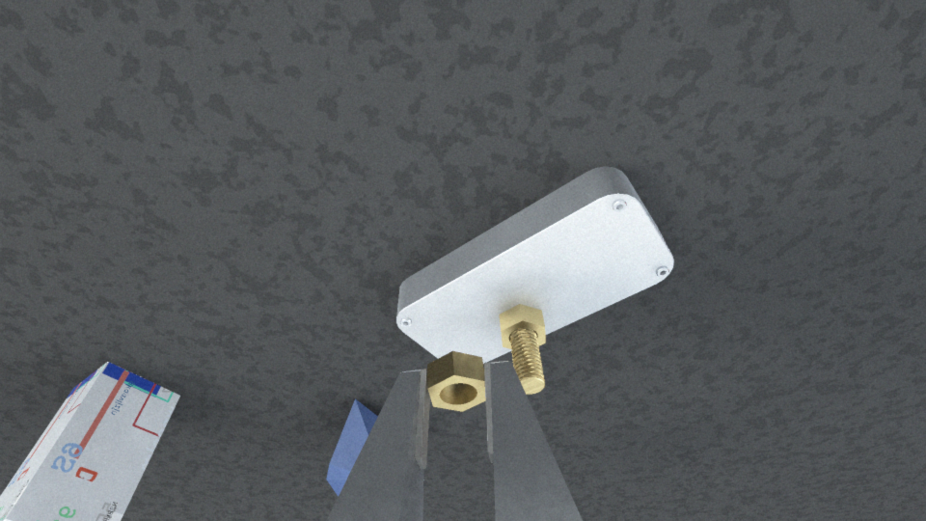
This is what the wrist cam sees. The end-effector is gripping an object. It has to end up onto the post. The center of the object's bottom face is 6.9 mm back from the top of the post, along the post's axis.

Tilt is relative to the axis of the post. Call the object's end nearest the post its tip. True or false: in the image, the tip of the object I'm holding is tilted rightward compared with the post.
False
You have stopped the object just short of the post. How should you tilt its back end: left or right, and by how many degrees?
Left, 3°
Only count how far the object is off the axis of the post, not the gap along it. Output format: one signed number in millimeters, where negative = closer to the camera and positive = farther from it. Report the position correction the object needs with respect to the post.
22.3
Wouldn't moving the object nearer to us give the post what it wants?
No
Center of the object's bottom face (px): (456, 369)
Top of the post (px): (530, 386)
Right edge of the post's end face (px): (545, 385)
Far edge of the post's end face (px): (530, 394)
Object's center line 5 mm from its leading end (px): (457, 383)
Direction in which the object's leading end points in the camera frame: [-0.06, -0.66, 0.75]
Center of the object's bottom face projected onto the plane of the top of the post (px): (456, 350)
